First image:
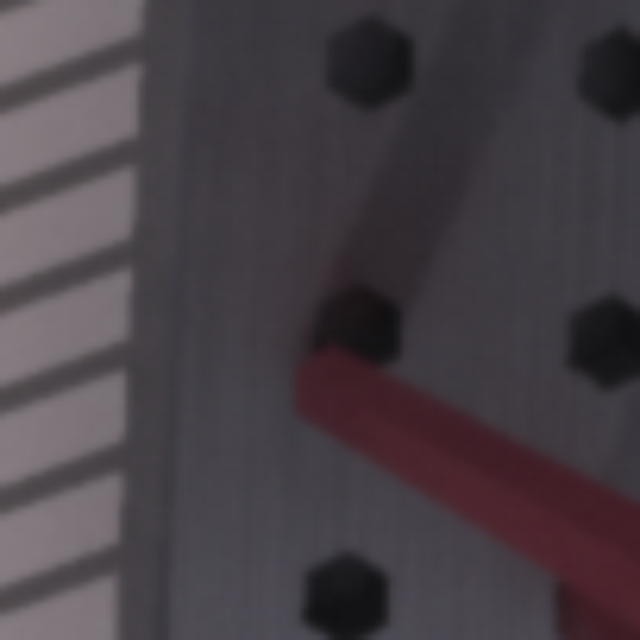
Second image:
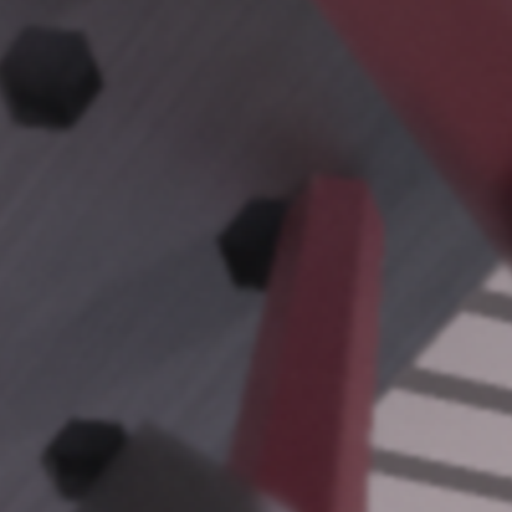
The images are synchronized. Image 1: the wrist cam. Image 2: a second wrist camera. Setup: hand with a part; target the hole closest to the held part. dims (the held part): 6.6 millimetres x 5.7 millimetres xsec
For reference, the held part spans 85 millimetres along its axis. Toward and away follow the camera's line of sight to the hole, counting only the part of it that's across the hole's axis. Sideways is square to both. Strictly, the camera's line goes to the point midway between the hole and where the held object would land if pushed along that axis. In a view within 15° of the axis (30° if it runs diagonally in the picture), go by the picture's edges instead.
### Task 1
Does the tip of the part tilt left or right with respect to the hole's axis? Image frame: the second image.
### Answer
right
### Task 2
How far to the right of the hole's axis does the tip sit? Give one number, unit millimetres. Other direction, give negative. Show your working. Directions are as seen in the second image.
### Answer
Tip at (335, 218), hole at (270, 245)
Gap along the axis ≈ 0.7 mm
Pushed straight in, it lands at (333, 215)
Its miss has a component of 70.2 px right
Scale that way ≈ 15.31 px/mm
Offset = 70.2 / 15.31 = 4.6 mm
So: +4.6
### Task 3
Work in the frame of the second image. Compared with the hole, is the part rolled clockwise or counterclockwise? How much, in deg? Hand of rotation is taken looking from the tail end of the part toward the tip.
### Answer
counterclockwise, 3°
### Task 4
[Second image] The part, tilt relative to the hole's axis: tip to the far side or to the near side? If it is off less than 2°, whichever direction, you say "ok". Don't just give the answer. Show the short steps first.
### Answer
Tip at (335, 218)
30 mm back along its center line: (313, 365)
If it were straight, that would be at (428, 395)
The difference has a component of 71.8 px to the near side
At about 17.15 px/mm, that's 71.8 / 17.15 = 4.2 mm
Its tail end leans asin(4.2 / 30) = 8° that way, so its tip points to the far side
So: far side
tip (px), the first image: (329, 388)
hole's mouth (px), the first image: (358, 331)
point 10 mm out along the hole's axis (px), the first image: (382, 367)
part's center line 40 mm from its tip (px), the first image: (572, 525)
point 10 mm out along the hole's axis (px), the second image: (291, 297)
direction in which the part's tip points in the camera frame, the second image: [0.19, -0.44, 0.88]
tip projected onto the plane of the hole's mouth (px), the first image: (328, 386)
